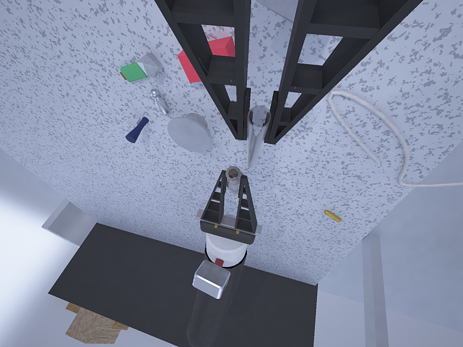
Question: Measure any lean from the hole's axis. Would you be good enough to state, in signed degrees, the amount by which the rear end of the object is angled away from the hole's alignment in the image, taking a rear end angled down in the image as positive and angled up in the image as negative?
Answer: +5.0°
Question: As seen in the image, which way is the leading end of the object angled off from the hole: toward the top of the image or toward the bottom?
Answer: top
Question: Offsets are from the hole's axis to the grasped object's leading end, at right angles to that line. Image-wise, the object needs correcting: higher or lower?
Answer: Lower
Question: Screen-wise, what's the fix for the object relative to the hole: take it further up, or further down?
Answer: Take it further down on the screen.
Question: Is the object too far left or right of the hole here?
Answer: right
